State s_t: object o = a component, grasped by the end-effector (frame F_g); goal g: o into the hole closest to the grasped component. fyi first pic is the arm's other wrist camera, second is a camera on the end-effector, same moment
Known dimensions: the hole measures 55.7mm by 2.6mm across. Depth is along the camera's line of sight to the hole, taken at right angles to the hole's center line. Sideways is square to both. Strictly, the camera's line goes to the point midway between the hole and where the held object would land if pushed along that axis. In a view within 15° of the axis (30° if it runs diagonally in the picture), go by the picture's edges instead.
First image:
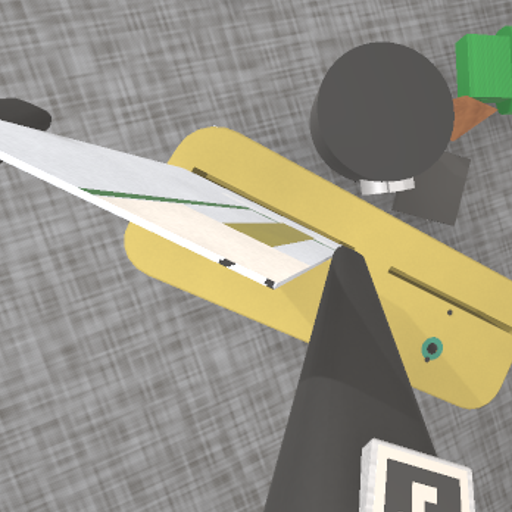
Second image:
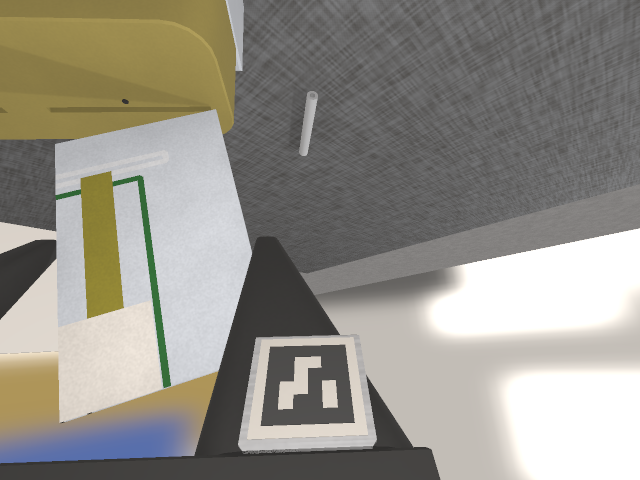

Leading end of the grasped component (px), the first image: [265, 209]
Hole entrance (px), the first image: [277, 213]
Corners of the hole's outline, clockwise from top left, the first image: [194, 166], [355, 247], [351, 254], [189, 173]
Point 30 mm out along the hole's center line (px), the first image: [277, 218]
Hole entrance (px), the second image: [131, 109]
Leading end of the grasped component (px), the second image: [138, 126]
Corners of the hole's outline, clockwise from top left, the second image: [45, 107], [210, 106], [212, 111], [50, 112]
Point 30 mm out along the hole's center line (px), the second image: [119, 184]
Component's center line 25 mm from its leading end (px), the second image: [146, 186]
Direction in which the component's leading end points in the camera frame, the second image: [-0.30, -0.89, 0.35]
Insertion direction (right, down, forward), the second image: [-0.06, -0.94, 0.32]
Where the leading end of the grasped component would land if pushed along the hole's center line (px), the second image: [141, 108]
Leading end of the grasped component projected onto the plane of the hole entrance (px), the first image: [266, 208]
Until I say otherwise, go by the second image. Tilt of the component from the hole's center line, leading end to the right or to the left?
Left
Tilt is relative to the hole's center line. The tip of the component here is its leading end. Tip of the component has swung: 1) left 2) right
1
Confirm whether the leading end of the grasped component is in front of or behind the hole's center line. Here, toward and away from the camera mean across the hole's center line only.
In front
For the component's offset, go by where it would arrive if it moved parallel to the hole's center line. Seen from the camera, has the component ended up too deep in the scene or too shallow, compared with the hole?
Too shallow
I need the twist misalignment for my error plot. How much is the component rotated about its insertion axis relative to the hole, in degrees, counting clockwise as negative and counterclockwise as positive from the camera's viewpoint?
2°
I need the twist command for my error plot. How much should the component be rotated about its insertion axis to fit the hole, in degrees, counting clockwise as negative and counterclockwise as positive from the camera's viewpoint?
-2°
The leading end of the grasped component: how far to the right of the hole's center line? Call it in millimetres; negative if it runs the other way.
+2.9
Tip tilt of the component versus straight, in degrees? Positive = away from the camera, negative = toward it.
+10°
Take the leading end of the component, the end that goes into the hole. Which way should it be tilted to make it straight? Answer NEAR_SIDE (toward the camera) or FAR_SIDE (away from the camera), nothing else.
NEAR_SIDE
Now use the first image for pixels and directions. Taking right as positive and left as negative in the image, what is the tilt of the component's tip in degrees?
14°
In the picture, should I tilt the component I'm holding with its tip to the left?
Yes
